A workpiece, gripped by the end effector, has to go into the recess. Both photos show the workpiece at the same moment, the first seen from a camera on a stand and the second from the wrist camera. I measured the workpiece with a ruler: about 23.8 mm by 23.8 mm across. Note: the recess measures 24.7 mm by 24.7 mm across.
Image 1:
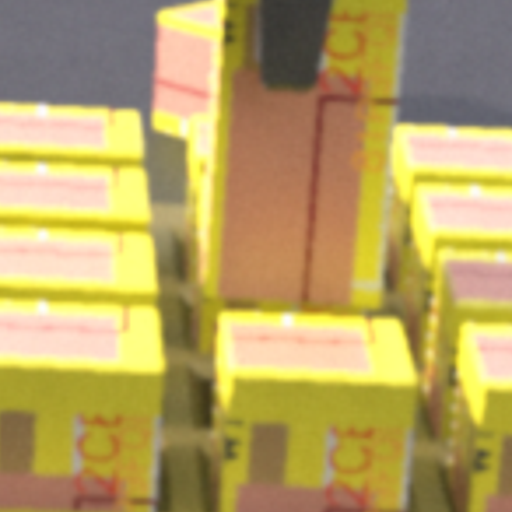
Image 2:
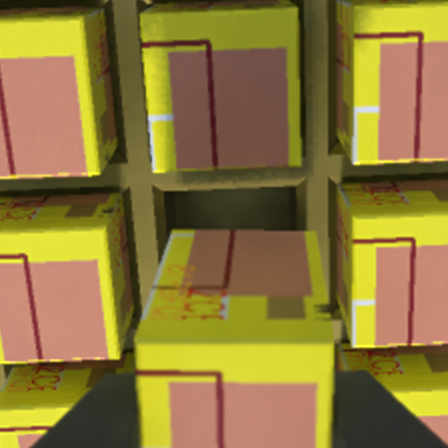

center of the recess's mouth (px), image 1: [290, 398]
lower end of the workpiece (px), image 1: [288, 280]
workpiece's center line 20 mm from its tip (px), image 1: [299, 136]
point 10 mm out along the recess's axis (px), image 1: [295, 330]
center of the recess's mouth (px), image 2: [233, 255]
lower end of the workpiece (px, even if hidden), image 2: [244, 297]
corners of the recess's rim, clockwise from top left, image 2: [162, 193], [296, 188], [299, 313], [172, 318]
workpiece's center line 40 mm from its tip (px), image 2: [236, 406]
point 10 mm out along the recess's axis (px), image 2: [233, 272]
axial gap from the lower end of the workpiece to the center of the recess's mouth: 17.7 mm
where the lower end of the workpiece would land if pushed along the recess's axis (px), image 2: [243, 263]
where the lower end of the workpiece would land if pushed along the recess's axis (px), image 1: [278, 402]

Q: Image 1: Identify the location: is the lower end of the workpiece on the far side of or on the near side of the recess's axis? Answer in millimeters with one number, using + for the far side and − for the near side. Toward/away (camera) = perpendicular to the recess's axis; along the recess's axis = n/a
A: -2.0

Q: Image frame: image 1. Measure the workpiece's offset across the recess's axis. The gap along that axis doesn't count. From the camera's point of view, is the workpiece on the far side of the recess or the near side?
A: The near side

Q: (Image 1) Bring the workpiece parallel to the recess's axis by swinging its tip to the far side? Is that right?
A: yes

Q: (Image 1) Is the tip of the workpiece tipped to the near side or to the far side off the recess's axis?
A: near side

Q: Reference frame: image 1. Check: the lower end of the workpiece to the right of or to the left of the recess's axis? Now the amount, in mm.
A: left, 1.6 mm

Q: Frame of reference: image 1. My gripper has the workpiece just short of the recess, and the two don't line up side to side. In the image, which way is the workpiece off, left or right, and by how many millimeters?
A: Left, 1.6 mm

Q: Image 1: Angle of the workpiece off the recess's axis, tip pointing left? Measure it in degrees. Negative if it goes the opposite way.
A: 0

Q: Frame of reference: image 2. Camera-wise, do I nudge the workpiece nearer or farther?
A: nearer
